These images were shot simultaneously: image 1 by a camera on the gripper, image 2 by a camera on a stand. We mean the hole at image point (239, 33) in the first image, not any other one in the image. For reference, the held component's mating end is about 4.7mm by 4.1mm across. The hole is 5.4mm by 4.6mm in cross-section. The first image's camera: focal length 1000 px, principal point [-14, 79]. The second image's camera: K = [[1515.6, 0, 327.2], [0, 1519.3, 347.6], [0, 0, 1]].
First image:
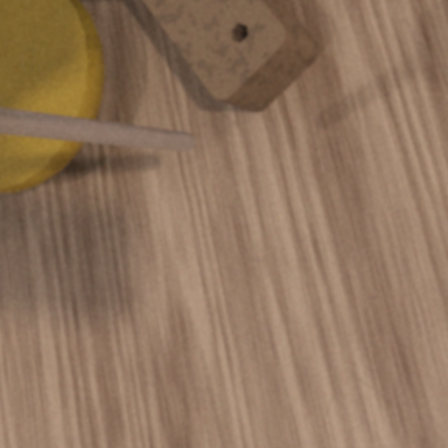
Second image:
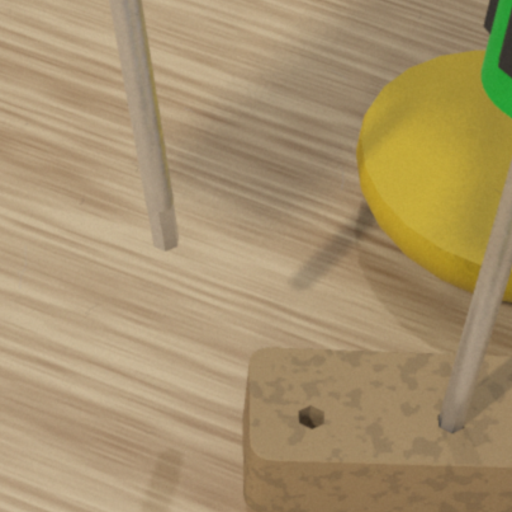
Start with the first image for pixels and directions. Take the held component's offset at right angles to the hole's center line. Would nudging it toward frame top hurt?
No

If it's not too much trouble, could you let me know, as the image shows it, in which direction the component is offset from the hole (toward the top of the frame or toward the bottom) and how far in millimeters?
Toward the bottom of the frame, 28.9 mm

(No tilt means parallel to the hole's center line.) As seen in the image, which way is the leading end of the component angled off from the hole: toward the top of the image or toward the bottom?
top

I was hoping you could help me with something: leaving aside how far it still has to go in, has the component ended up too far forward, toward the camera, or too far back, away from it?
forward

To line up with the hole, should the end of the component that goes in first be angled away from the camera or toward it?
toward
